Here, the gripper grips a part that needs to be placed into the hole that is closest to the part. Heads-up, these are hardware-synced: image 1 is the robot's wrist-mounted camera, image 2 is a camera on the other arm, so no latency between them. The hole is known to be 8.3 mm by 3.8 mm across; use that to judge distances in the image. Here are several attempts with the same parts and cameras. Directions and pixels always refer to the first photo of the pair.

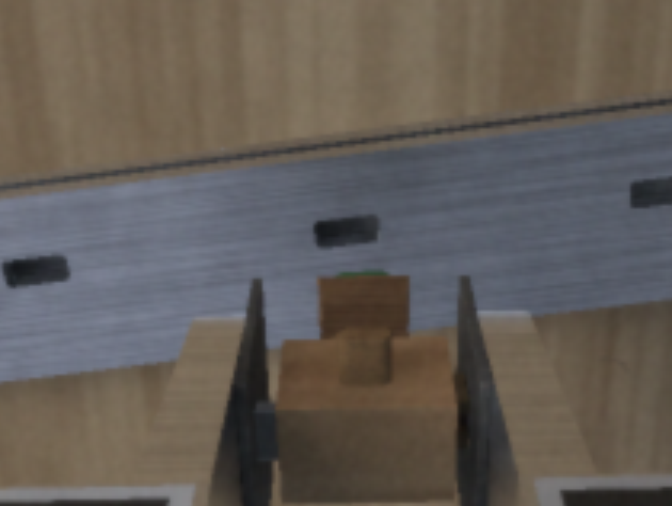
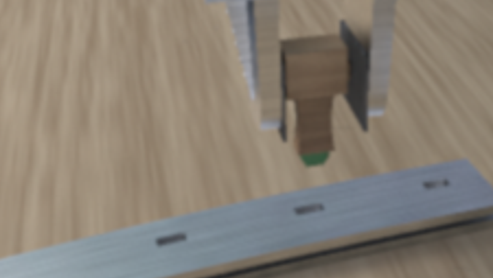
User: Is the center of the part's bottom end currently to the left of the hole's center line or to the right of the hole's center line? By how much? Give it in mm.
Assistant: Right, 1.7 mm
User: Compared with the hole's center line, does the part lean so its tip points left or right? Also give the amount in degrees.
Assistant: Right, 0.7 degrees
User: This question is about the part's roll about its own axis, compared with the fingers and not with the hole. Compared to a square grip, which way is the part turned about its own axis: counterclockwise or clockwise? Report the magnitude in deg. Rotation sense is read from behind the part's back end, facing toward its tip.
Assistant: 0.0 degrees
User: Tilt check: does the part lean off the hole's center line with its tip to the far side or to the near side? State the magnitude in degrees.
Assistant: Near side, 0.1 degrees
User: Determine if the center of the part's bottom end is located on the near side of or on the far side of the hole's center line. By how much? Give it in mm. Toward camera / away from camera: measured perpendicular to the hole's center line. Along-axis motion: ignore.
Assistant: Near side, 0.2 mm
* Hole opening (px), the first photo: [347, 231]

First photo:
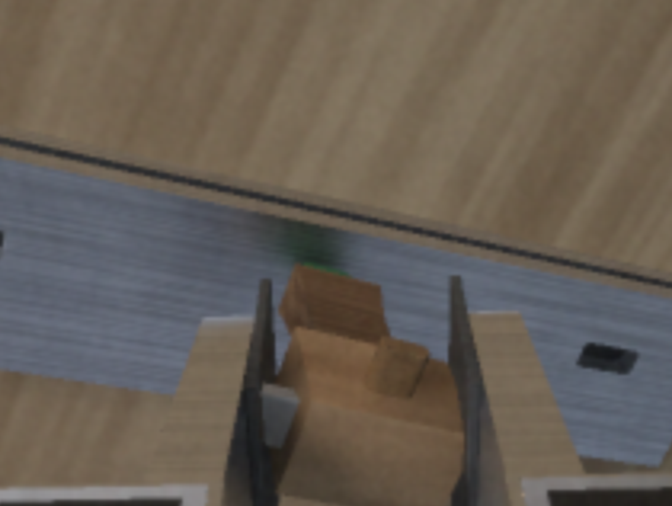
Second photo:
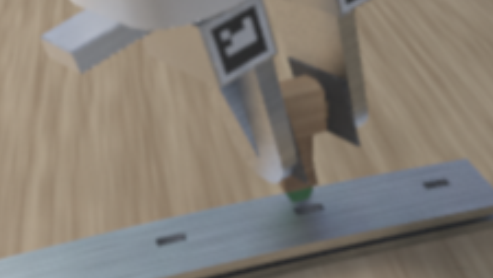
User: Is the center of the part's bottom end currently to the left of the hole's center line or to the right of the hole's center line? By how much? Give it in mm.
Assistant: Right, 1.7 mm
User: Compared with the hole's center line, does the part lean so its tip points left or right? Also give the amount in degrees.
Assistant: Right, 3.0 degrees
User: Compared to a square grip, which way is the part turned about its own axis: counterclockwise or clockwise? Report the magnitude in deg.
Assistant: Clockwise, 21.3 degrees
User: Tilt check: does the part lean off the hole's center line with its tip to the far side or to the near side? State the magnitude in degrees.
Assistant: Far side, 2.4 degrees
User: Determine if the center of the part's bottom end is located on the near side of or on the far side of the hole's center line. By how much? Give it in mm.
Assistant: Near side, 4.3 mm
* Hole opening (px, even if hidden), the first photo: [319, 305]

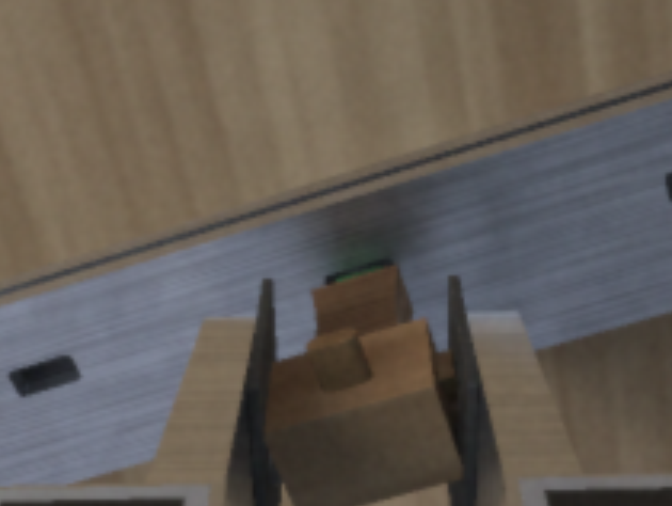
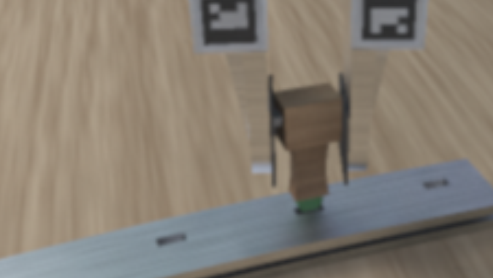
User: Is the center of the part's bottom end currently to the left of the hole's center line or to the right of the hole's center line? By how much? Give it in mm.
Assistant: 0.0 mm
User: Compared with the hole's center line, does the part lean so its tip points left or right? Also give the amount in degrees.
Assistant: Right, 0.1 degrees
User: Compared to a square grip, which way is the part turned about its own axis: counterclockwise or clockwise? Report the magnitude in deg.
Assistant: Counterclockwise, 17.2 degrees
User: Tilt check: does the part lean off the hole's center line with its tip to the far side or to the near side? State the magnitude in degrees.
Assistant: Far side, 0.1 degrees
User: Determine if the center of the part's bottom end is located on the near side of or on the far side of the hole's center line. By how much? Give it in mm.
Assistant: Near side, 0.2 mm
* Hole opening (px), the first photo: [362, 280]

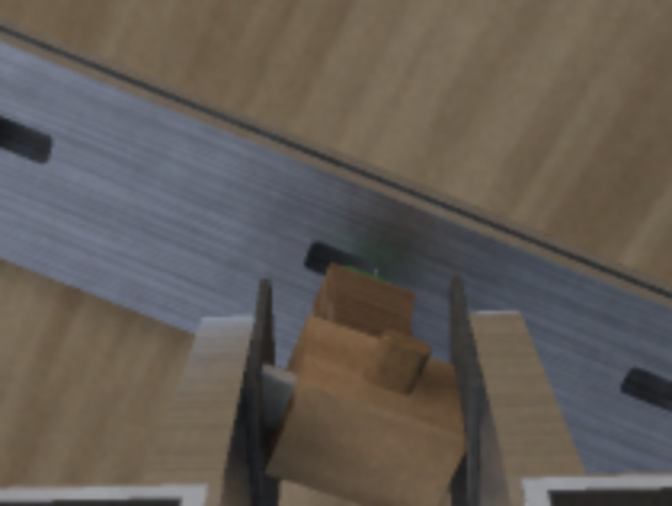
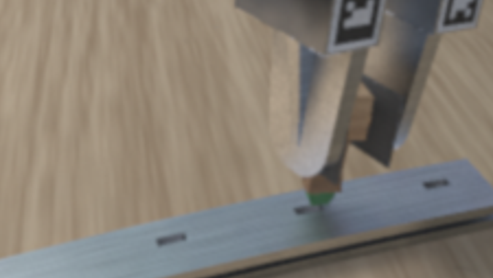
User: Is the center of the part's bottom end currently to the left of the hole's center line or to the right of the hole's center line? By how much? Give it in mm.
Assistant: Right, 2.9 mm
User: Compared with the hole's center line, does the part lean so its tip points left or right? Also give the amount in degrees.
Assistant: Left, 8.6 degrees
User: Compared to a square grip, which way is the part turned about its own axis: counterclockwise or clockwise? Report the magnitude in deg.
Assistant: Clockwise, 22.9 degrees
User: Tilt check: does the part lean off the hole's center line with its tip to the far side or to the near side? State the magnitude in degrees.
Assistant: Near side, 1.0 degrees
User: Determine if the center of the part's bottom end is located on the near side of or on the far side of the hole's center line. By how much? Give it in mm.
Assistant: 0.0 mm
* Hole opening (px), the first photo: [340, 266]

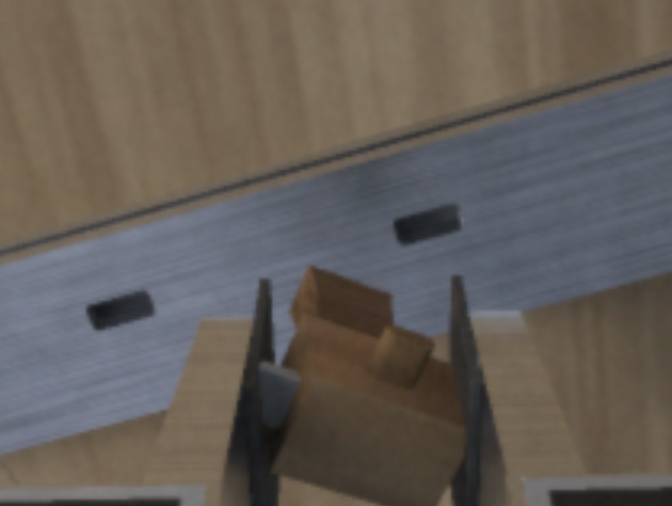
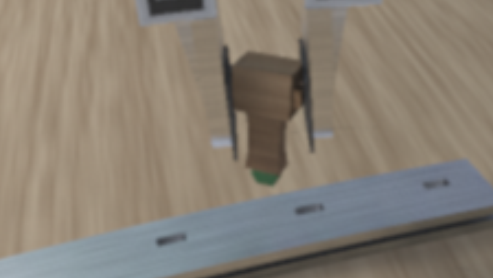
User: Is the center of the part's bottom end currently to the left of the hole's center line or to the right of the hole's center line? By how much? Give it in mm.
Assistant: Left, 12.0 mm
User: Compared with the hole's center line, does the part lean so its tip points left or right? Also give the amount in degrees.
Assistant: Left, 3.3 degrees
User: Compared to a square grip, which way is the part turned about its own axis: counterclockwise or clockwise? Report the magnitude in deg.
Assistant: Clockwise, 24.7 degrees
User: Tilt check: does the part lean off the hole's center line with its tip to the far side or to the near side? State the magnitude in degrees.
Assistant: Far side, 0.1 degrees
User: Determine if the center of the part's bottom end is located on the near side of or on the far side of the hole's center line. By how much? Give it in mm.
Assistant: Far side, 0.4 mm
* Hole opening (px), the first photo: [428, 224]

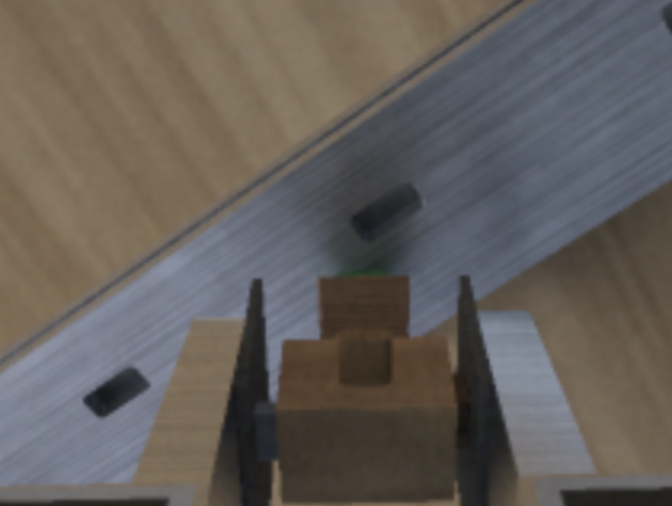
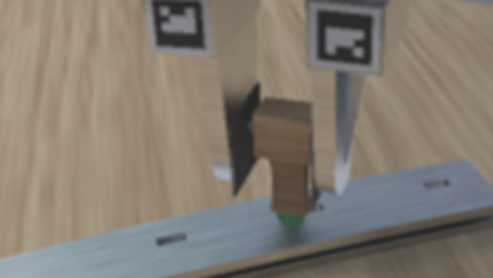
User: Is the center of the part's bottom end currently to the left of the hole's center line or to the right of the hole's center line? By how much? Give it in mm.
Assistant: Left, 3.0 mm
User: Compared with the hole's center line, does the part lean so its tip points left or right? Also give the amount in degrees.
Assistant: 0.0 degrees
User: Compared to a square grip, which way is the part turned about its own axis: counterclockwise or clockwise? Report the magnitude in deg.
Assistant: 0.0 degrees
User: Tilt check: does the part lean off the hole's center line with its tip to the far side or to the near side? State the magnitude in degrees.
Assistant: 0.0 degrees
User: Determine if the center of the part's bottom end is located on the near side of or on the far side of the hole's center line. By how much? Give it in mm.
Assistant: Far side, 8.1 mm
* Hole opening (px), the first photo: [386, 212]
